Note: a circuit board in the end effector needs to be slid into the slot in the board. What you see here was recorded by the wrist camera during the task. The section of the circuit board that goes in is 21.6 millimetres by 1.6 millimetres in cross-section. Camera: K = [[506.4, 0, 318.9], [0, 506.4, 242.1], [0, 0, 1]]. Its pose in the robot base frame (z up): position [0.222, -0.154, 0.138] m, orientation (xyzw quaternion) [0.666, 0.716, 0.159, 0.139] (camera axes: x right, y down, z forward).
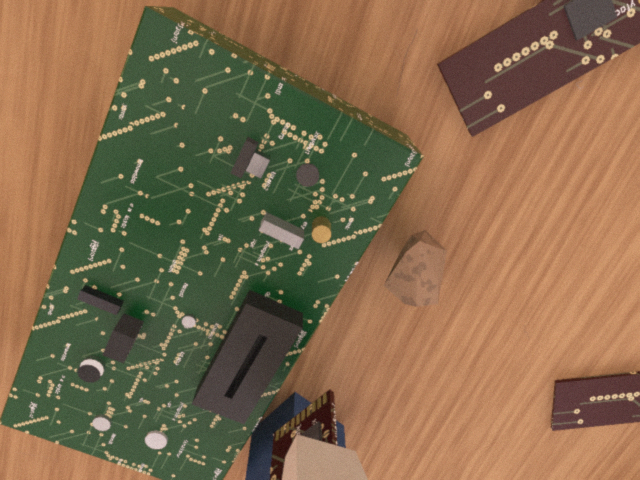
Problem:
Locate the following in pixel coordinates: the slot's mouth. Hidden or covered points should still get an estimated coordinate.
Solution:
(245, 367)
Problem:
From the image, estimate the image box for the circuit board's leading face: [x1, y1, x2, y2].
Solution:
[273, 388, 334, 435]
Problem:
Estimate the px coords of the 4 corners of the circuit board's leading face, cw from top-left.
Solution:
(273, 432), (329, 388), (334, 391), (278, 435)
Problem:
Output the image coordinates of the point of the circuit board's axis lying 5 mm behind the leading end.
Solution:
(303, 426)
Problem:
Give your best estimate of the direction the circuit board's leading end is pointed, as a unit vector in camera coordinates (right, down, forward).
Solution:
[-0.02, -0.41, 0.91]
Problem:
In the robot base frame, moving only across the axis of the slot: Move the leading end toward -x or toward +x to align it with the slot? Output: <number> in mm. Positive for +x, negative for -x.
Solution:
-14
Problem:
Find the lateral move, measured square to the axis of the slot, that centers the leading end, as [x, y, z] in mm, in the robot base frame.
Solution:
[-13.7, -16.0, 0.0]
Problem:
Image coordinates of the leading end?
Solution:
(303, 412)
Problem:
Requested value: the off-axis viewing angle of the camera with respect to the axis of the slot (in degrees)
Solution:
38.8
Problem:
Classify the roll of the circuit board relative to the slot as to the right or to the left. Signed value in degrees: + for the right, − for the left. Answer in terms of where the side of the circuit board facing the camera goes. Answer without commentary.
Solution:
17.7
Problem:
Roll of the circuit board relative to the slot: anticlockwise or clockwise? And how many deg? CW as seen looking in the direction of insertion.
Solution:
17.7° clockwise
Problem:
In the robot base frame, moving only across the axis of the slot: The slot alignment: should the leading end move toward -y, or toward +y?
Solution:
-y
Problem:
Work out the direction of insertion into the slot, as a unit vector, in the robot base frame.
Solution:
[0.00, 0.00, -1.00]
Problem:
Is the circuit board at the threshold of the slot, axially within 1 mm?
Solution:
yes
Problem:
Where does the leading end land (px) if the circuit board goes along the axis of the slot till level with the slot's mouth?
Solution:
(303, 411)
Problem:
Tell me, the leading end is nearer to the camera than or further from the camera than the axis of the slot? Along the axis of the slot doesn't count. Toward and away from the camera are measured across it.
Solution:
further
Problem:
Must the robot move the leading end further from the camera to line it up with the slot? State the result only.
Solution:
no
